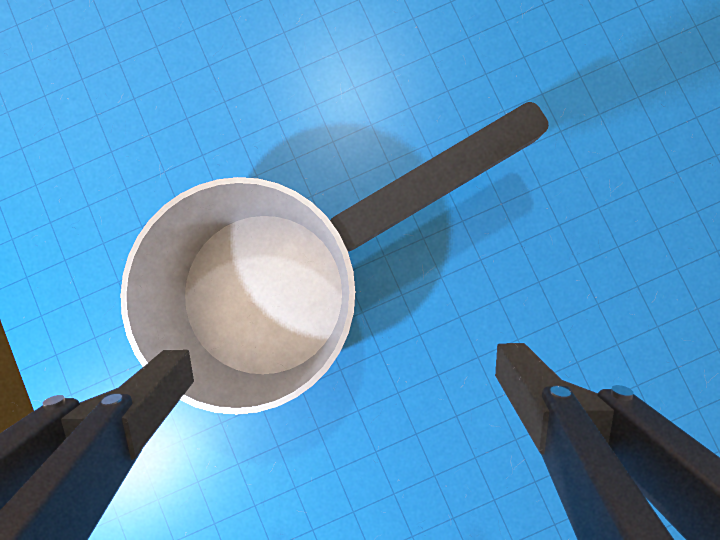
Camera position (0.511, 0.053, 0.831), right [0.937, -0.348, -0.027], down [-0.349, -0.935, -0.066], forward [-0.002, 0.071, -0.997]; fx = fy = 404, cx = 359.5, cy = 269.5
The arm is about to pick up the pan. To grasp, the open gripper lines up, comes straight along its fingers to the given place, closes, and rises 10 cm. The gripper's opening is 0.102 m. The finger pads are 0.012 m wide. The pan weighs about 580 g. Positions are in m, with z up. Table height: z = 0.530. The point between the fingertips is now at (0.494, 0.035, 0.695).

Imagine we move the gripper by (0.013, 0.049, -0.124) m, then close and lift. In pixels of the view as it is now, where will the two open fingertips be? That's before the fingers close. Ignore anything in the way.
(270, 255) and (426, 251)

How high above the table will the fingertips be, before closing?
0.040 m

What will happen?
It swings in the fingers, since they grip too far from its center of mass.
